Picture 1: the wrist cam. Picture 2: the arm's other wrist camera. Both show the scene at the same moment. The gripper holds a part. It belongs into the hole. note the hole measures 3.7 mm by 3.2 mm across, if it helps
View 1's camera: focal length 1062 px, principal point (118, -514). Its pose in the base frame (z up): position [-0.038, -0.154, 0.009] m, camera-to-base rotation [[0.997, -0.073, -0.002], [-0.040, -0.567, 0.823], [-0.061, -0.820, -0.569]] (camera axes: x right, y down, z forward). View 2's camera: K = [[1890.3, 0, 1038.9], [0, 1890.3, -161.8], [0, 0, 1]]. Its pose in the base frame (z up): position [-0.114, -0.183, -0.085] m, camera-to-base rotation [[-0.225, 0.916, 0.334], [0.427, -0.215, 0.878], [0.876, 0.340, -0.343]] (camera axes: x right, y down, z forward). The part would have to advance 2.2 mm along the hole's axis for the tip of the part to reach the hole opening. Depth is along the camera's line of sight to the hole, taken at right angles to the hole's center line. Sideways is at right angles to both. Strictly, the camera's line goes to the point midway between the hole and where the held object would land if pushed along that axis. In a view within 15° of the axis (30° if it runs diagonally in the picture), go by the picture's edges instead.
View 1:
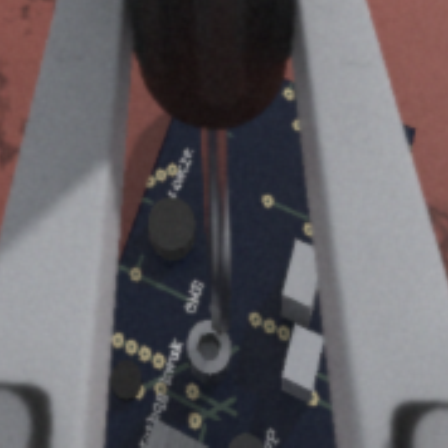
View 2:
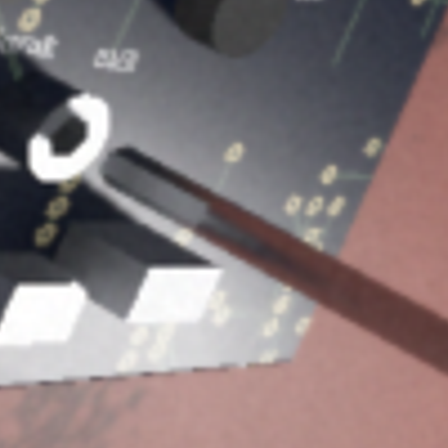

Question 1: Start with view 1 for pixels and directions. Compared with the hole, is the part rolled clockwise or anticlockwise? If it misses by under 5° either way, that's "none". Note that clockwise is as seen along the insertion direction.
Anticlockwise

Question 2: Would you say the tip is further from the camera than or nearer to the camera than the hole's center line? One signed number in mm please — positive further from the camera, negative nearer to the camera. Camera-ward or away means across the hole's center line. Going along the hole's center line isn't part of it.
2.2

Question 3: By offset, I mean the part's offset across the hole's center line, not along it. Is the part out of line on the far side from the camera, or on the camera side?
On the far side from the camera, 2.2 mm.

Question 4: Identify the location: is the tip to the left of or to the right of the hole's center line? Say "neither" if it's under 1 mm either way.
Right

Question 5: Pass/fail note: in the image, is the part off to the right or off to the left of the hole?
Off to the right
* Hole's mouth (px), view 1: (209, 346)
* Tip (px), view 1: (220, 323)
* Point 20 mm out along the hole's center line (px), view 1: (207, 294)
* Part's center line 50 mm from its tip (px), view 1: (215, 169)
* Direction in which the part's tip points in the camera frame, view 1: [0.07, 0.82, 0.57]
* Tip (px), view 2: (115, 163)
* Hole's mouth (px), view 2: (70, 138)
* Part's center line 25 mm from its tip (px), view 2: (376, 308)
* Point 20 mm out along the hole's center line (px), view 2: (276, 254)
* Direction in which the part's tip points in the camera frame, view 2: [-0.88, -0.33, 0.34]
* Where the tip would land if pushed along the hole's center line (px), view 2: (93, 151)
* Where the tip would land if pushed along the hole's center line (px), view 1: (220, 328)

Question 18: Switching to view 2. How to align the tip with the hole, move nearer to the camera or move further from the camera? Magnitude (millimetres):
Nearer, 2.9 mm
